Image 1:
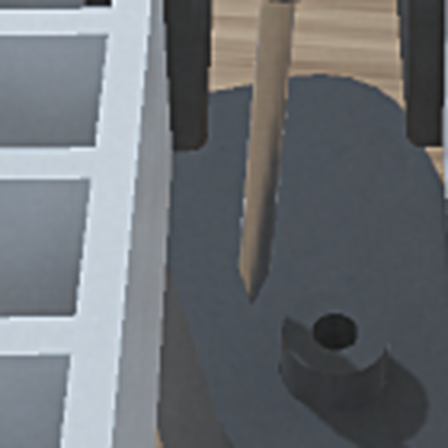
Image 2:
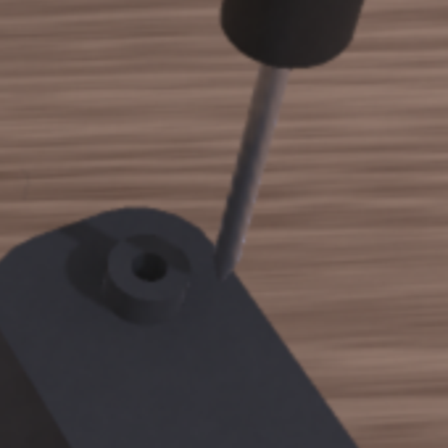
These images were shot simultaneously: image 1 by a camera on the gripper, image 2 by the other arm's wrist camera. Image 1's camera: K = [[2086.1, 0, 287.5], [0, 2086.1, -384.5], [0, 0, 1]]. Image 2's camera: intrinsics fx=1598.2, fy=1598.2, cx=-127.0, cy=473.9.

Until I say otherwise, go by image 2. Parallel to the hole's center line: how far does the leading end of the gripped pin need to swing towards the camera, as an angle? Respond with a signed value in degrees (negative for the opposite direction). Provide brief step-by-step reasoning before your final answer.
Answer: If it were straight, the gripped pin would be seen about 39° from end-on
It's seen about 38° from end-on
Its tail end leans 39 - 38 = 1° closer to the camera, so its leading end points farther from the camera
Answer: +1
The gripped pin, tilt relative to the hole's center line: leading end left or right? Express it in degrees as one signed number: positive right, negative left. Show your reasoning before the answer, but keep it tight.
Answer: Leading end at (219, 281)
30 mm back along its center line: (272, 77)
If it were straight, that would be at (288, 75)
The difference has a component of 15.1 px left
At about 11.45 px/mm, that's 15.1 / 11.45 = 1.3 mm
Its tail end leans asin(1.3 / 30) = 2° that way, so its leading end points right
Answer: +2
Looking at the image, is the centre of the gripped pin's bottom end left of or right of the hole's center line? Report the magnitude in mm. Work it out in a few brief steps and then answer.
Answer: Leading end at (219, 281), hole at (149, 266)
Gap along the axis ≈ 0.2 mm
Pushed straight in, it lands at (219, 282)
Its miss has a component of 72.0 px right
Scale that way ≈ 9.61 px/mm
Offset = 72.0 / 9.61 = 7.5 mm
Answer: 7.5 mm right
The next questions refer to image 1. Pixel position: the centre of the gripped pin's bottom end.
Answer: (251, 301)
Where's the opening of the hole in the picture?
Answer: (335, 331)
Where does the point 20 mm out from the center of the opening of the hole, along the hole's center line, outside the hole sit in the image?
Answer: (343, 148)
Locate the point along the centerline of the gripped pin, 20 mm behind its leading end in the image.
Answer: (267, 119)
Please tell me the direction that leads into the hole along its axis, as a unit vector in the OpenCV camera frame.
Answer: [-0.02, 0.87, 0.48]
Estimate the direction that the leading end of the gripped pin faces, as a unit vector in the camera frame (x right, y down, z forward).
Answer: [-0.07, 0.87, 0.48]
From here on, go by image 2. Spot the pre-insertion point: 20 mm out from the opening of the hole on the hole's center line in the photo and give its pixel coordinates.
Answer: (184, 136)
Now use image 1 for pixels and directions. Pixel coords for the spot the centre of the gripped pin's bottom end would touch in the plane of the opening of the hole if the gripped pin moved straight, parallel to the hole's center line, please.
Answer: (251, 302)
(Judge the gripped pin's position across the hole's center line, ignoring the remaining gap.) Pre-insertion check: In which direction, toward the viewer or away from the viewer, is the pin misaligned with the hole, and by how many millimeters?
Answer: Away from the viewer, 2.8 mm
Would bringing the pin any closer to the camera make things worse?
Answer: No
